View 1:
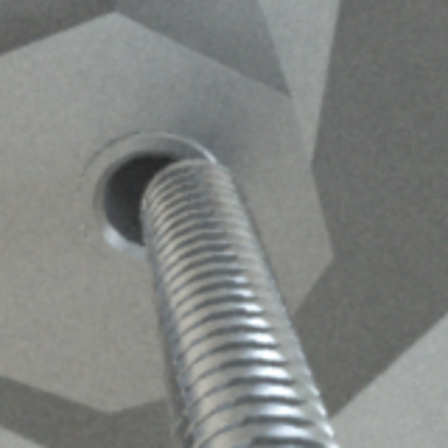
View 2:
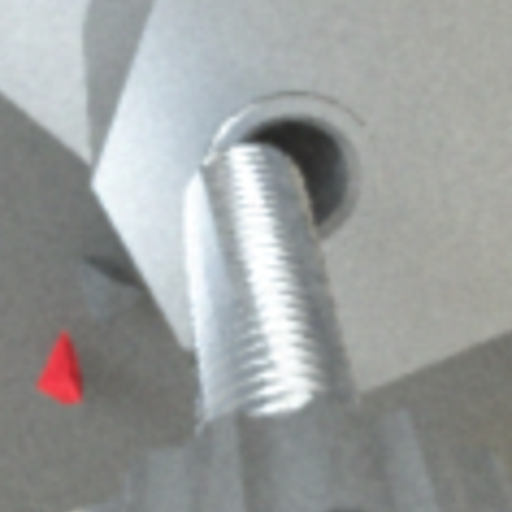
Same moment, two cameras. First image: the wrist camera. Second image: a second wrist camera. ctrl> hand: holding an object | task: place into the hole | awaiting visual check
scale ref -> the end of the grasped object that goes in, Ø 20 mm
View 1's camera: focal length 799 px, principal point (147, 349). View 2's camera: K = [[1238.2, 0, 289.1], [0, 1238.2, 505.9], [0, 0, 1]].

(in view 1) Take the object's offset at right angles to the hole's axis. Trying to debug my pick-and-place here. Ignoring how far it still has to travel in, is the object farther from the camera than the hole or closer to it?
Closer

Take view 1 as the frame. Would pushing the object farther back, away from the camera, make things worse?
No

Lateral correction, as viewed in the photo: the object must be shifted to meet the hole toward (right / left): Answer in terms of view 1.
Left

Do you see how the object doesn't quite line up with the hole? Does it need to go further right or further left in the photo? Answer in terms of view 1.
It needs to go further left.

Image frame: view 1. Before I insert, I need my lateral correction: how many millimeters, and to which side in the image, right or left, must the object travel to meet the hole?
7.5 mm, left

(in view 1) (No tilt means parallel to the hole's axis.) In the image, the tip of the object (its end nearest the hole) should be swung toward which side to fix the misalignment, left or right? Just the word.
right

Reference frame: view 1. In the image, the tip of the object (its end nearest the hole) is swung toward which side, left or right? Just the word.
left

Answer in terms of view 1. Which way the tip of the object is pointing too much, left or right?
It points too much to the left.
